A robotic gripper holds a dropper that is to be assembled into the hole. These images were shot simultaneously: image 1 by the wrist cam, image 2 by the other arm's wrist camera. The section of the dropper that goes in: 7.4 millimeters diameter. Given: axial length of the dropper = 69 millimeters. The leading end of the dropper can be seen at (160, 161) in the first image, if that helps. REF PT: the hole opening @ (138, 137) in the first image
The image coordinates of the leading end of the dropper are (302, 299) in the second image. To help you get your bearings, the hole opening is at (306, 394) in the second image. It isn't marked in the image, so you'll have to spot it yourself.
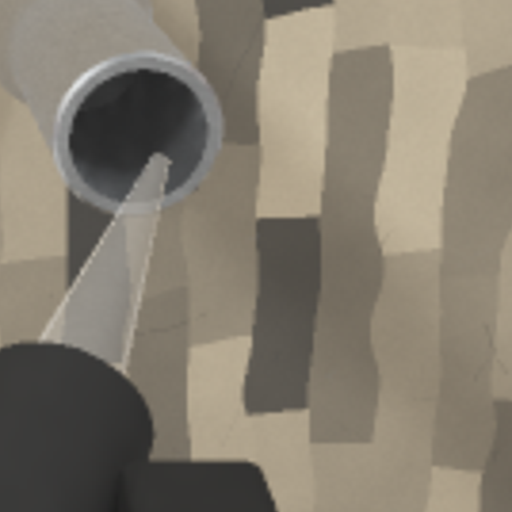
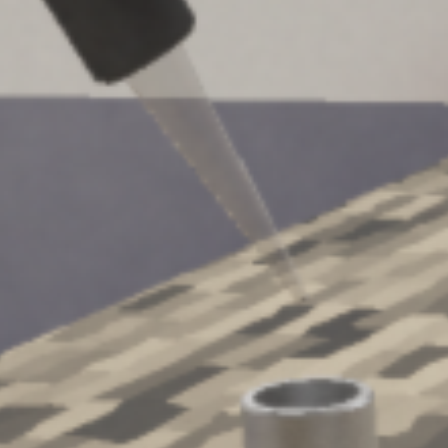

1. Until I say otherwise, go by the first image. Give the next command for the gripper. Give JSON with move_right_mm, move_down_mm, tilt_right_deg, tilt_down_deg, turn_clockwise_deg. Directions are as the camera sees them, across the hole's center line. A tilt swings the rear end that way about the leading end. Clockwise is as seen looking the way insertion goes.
{"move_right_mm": 0.2, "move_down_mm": 1.0, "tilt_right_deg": 21, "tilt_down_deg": -16, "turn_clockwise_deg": 0}
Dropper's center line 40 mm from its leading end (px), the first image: (26, 495)
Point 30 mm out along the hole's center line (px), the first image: (216, 256)
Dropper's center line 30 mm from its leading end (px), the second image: (157, 68)
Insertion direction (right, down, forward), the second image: [0.09, 0.97, 0.24]
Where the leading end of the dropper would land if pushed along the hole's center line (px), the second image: (310, 391)
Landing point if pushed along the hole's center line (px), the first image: (136, 126)
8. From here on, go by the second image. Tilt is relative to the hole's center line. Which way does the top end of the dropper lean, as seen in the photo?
Left
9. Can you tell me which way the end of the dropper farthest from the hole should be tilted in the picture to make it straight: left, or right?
Right
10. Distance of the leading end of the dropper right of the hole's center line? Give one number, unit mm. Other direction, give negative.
0.4
